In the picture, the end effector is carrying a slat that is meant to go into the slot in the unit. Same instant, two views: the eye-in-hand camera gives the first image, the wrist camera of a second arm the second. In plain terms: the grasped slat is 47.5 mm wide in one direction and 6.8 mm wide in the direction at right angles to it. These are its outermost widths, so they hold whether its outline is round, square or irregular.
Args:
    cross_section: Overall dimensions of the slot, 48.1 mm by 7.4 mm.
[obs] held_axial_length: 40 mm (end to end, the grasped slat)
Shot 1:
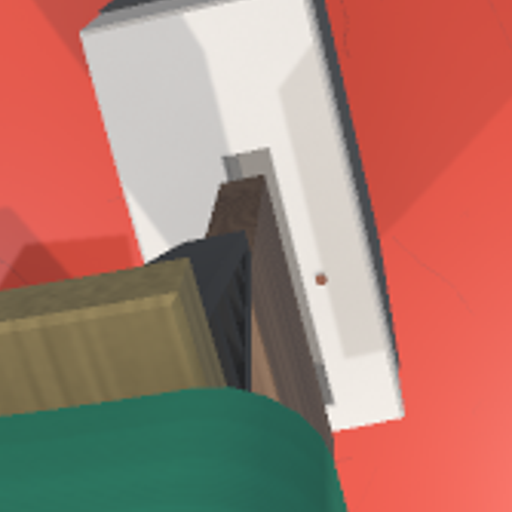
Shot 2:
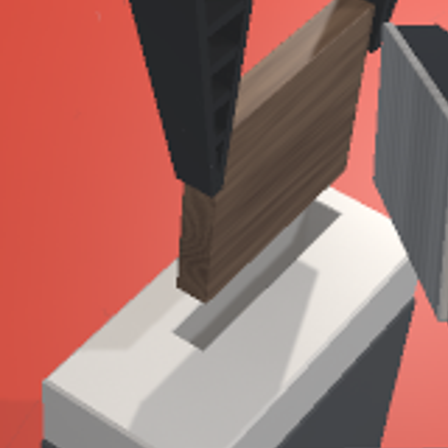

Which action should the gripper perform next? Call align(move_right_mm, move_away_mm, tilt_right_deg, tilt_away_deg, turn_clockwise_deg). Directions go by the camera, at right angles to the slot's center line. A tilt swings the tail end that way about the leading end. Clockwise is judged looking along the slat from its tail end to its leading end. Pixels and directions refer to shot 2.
align(0.1, -0.2, 0, 0, 0)
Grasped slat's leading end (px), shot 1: [279, 319]
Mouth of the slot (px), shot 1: [280, 287]
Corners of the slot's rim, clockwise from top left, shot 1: [223, 157], [268, 147], [334, 404], [292, 412]
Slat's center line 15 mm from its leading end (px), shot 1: [276, 365]
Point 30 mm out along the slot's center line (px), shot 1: [274, 375]
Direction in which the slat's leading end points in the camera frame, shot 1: [0.01, -0.15, 0.99]
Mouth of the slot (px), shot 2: [259, 270]
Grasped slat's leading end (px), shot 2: [264, 227]
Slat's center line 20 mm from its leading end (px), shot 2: [274, 149]
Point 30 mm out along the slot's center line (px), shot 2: [273, 157]
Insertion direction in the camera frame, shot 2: [-0.05, 0.66, 0.75]
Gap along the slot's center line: 1.19 cm
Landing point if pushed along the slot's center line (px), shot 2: [259, 269]
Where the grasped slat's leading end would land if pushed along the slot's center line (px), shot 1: [281, 287]
